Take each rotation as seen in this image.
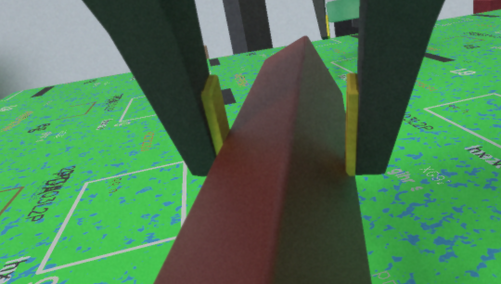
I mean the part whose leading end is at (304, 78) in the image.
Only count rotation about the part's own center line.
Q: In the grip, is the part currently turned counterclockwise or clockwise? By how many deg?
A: counterclockwise, 30 deg

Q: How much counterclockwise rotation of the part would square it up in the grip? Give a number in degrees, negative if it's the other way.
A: -30
